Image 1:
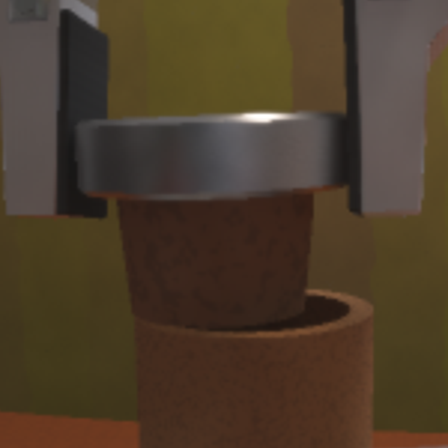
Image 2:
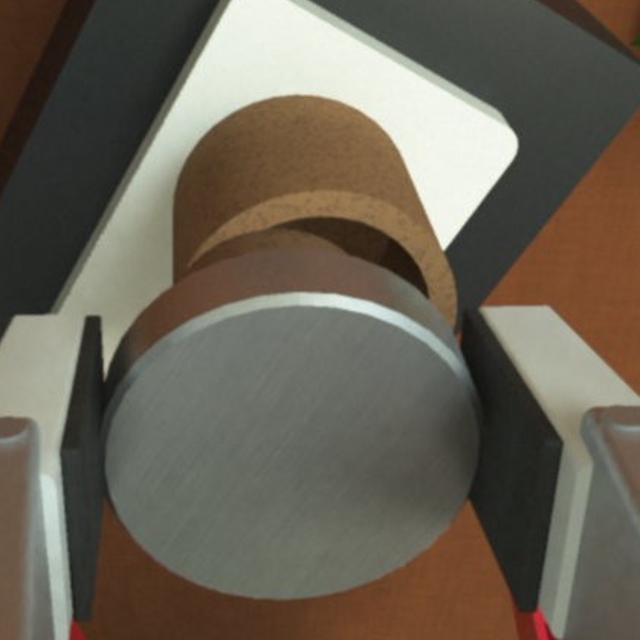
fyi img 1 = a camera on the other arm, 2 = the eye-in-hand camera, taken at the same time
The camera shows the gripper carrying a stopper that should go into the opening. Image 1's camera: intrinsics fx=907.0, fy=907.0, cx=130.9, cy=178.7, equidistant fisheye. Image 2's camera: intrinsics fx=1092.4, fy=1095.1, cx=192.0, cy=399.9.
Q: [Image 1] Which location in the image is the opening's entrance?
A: [253, 309]
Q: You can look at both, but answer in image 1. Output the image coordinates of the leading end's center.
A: [218, 308]
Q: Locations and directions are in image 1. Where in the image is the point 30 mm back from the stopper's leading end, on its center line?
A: [213, 135]
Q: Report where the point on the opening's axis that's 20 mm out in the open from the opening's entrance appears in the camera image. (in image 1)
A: [251, 194]
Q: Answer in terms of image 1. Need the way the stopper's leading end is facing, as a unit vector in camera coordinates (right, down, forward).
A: [0.04, 1.00, 0.06]
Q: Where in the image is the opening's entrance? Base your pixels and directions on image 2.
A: [314, 322]
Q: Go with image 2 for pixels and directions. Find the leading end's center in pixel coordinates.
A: [271, 322]
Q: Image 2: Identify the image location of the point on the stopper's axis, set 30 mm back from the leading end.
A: [289, 449]
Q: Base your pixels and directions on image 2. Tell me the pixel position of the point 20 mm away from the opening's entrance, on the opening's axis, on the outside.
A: [330, 401]
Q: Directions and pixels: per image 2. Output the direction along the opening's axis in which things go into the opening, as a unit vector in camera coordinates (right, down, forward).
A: [-0.01, -0.58, 0.82]
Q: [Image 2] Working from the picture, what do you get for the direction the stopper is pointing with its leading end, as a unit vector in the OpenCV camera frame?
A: [-0.01, -0.58, 0.82]
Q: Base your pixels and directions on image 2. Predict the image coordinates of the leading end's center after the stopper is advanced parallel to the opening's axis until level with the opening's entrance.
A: [271, 322]
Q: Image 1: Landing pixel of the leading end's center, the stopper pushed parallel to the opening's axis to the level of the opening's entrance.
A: [218, 309]
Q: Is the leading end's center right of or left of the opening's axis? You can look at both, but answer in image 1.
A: Left
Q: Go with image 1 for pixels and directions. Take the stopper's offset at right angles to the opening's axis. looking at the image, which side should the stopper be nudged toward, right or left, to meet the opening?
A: right
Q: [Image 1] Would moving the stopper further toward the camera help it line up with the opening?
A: Yes
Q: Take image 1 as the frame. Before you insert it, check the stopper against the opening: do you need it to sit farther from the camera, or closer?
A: Closer
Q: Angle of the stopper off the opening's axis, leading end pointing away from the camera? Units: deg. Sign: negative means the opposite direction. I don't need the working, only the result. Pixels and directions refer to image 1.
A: 0.0
